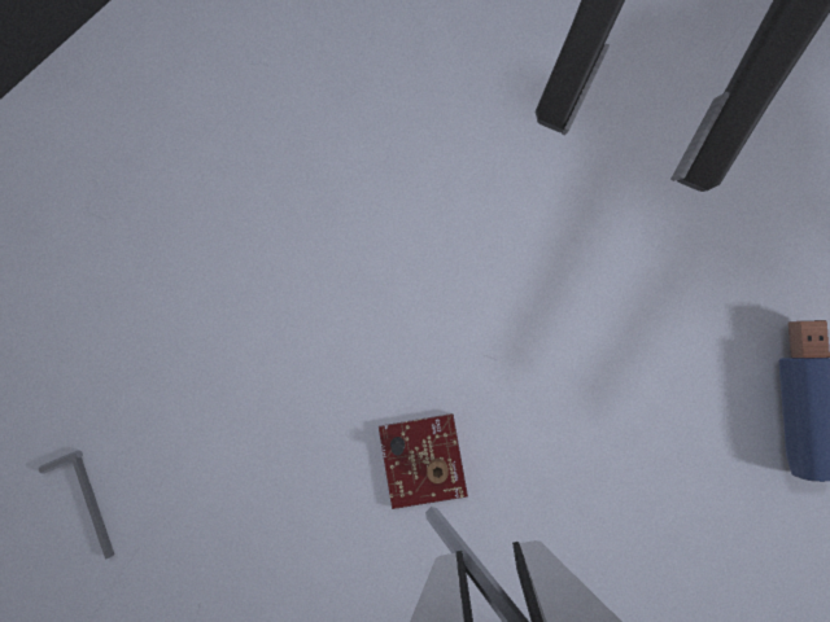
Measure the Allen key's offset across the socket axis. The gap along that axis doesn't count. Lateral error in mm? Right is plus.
-1 mm

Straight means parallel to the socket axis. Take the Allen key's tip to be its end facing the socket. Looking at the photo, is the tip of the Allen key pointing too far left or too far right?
It's pointing too far left.

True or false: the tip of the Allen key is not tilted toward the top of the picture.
False

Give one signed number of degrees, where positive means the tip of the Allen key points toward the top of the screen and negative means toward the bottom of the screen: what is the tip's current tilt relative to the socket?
9.4

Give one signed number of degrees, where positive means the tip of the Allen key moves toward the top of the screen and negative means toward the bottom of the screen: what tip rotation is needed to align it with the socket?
-9.4

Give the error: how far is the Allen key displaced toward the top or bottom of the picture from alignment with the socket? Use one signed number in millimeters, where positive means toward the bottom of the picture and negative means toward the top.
-6 mm
